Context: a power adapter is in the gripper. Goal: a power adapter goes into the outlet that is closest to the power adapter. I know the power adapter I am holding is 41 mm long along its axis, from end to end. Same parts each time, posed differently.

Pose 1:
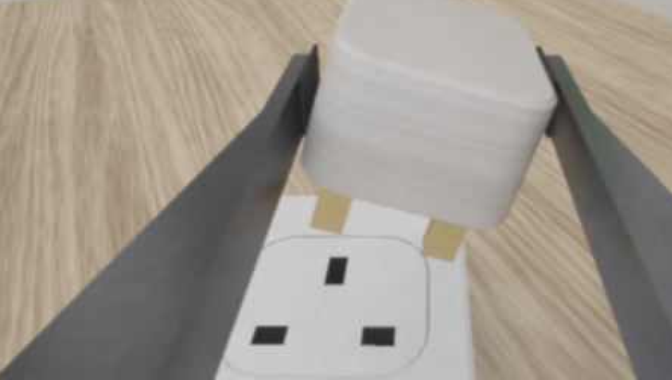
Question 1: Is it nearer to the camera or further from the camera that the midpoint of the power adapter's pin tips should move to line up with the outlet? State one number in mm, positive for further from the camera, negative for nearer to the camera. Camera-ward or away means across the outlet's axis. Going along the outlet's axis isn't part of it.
-0.3
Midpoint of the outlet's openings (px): (331, 297)

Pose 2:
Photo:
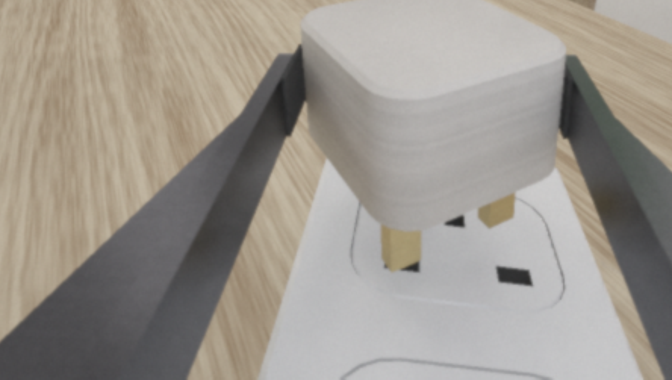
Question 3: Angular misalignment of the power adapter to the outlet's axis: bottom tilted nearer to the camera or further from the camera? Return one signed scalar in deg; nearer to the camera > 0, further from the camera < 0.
-5
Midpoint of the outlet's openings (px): (455, 236)

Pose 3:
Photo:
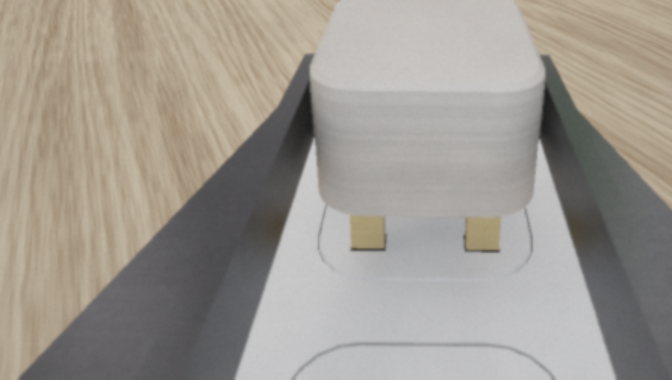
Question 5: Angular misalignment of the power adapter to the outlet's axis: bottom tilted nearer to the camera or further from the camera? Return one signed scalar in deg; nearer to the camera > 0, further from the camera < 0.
0
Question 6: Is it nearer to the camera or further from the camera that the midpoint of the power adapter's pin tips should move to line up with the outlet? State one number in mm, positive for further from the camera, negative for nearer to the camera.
0.3
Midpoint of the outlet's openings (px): (425, 209)
